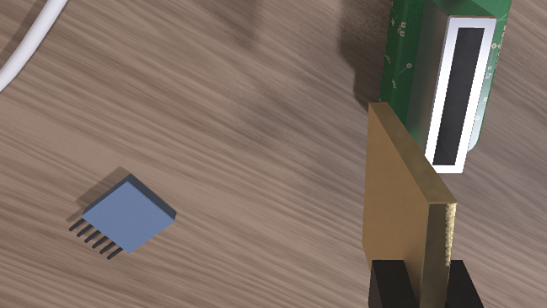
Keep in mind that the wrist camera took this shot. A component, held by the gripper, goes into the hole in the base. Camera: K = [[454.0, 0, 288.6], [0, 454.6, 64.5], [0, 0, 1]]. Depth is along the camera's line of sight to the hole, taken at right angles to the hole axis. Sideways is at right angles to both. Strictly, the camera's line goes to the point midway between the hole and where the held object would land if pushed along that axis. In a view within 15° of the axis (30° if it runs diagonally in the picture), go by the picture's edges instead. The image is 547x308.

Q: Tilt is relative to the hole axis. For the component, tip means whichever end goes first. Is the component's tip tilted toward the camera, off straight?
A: No.
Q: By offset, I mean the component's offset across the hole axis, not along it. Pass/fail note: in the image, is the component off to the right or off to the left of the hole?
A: Off to the left
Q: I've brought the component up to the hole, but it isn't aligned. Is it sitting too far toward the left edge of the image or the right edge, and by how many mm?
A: The left edge, 25.2 mm
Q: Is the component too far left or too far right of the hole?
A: left
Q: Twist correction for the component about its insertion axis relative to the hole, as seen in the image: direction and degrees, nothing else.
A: clockwise 2°
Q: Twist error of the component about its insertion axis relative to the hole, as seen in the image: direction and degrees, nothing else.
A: counterclockwise 2°
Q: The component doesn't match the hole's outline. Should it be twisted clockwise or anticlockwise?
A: clockwise
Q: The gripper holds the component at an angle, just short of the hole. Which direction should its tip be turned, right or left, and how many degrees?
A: Right, 4 degrees
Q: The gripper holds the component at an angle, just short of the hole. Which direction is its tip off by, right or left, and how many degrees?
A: Left, 4 degrees
